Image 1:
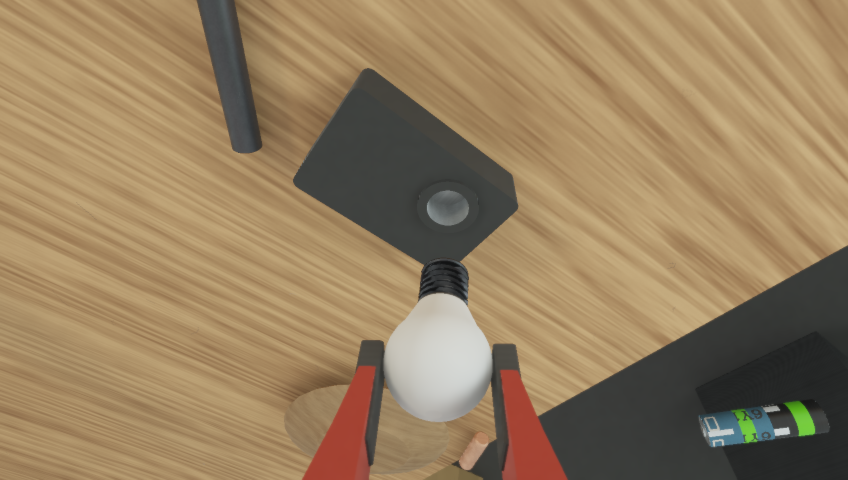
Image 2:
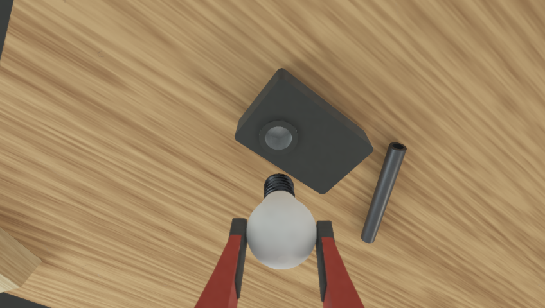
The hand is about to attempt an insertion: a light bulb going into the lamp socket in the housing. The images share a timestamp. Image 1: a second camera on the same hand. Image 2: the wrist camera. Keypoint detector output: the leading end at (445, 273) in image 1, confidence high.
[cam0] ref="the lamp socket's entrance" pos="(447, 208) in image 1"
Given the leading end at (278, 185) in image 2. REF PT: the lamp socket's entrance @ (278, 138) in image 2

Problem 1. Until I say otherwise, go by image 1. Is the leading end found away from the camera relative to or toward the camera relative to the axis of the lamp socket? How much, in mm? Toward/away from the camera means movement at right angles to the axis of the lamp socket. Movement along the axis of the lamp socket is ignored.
toward, 4 mm
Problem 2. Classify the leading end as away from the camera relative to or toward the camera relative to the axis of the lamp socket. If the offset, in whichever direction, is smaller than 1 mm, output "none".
toward
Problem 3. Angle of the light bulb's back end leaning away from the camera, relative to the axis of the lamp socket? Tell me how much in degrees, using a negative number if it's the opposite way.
4
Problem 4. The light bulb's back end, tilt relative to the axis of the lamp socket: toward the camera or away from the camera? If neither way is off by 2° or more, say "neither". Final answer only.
away
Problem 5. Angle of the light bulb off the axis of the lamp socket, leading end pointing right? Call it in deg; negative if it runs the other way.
2
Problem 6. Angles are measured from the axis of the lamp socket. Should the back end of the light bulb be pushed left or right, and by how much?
Right, 2°
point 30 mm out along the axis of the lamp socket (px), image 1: (446, 252)
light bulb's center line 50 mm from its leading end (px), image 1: (434, 406)
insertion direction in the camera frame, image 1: [0.06, -0.62, 0.79]
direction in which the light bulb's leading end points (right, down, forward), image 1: [0.09, -0.66, 0.74]
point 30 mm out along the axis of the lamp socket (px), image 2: (278, 162)
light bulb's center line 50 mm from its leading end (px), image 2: (282, 255)
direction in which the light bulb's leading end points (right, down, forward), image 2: [-0.02, -0.48, 0.87]
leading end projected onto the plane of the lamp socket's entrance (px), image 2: (278, 143)
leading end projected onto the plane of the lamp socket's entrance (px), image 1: (448, 201)
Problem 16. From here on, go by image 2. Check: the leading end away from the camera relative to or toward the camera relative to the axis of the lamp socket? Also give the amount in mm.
away, 4 mm
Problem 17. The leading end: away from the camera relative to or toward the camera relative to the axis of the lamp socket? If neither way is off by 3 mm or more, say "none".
away
